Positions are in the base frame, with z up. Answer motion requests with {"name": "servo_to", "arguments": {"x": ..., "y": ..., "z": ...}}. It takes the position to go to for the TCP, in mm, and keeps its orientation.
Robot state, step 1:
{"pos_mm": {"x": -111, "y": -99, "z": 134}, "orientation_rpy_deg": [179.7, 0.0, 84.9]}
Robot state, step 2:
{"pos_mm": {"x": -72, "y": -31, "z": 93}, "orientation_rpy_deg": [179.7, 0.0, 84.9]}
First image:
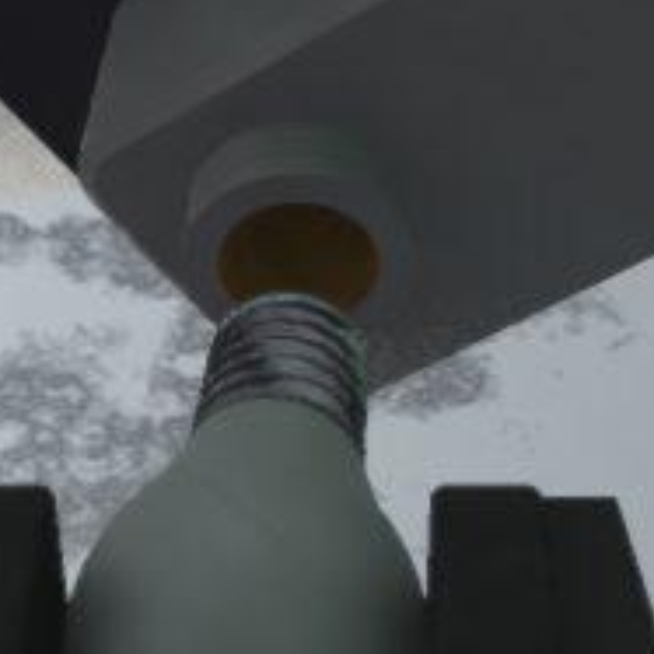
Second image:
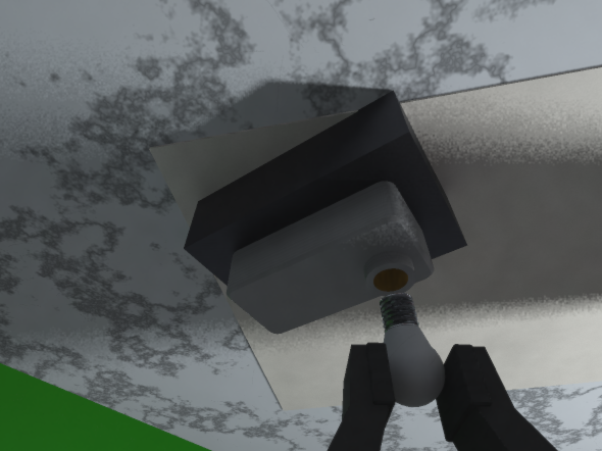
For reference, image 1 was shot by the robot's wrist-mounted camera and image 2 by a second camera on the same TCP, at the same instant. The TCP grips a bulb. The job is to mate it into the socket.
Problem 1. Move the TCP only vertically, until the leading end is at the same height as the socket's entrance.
{"name": "servo_to", "arguments": {"x": -72, "y": -31, "z": 84}}
